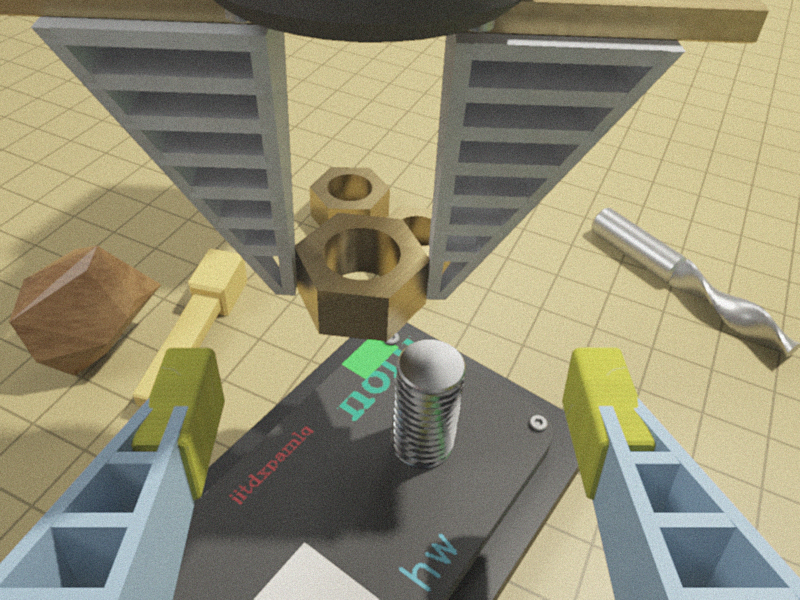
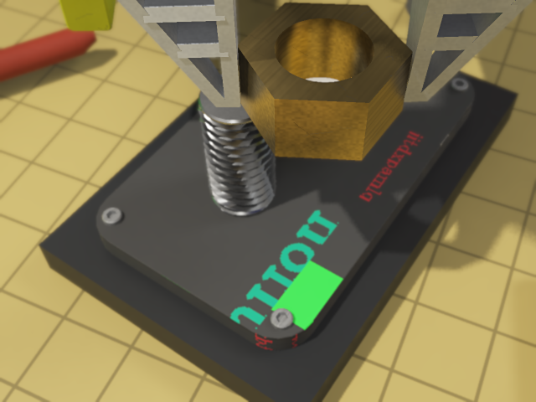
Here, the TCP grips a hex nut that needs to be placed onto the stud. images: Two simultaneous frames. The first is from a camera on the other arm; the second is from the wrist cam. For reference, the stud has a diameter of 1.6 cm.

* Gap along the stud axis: 8 mm
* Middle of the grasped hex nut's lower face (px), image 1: (361, 297)
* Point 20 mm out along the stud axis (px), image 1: (439, 300)
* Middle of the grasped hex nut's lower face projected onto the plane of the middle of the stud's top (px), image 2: (319, 137)
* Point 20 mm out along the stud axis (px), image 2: (228, 13)

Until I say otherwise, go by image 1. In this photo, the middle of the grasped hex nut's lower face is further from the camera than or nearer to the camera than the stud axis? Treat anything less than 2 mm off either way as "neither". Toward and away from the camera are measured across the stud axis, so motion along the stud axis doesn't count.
Further

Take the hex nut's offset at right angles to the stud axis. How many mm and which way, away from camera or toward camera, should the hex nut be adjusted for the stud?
12 mm toward the camera.
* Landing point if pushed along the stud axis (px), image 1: (361, 320)

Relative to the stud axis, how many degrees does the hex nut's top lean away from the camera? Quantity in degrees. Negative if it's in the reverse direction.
-0.4
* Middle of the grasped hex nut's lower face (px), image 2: (320, 107)
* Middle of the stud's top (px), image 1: (431, 364)
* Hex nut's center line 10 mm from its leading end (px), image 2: (323, 65)
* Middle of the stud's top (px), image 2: (235, 95)
